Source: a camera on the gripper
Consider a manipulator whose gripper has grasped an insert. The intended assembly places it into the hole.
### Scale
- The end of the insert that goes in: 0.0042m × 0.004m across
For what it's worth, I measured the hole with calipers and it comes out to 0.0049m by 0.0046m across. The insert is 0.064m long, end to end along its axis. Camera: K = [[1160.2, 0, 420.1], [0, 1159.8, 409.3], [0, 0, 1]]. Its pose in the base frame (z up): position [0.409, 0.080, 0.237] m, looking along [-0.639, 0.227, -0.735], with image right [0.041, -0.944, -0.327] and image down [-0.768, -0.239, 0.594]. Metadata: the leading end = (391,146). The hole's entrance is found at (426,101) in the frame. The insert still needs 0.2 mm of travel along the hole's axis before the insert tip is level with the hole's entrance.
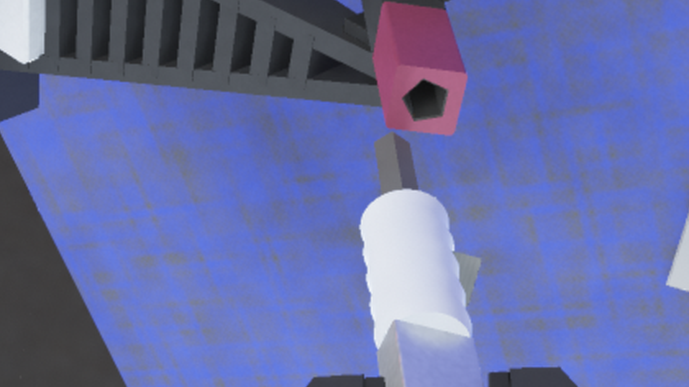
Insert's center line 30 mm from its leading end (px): (420,316)
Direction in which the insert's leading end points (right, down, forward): [-0.11, -0.71, 0.70]
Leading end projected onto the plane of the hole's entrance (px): (390,145)
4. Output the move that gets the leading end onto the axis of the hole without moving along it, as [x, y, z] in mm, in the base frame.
[5.6, -3.6, -1.4]
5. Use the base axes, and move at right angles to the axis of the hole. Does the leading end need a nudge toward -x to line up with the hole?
No
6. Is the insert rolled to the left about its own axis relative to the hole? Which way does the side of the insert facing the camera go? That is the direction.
No
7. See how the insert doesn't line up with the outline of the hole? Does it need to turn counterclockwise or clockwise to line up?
counterclockwise
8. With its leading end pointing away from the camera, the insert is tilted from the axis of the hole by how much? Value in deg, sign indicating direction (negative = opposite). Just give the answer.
-2.1
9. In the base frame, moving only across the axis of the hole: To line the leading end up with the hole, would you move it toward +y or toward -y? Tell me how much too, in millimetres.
-y, 3.6 mm
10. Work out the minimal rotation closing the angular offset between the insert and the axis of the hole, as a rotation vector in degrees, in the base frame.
[0, 2, 1]
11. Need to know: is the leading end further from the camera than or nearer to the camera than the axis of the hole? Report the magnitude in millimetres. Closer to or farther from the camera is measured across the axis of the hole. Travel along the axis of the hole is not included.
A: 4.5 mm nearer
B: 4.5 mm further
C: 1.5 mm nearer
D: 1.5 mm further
B
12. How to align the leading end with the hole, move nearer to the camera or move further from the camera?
Nearer
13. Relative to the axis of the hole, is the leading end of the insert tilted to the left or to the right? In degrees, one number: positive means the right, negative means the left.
0.9
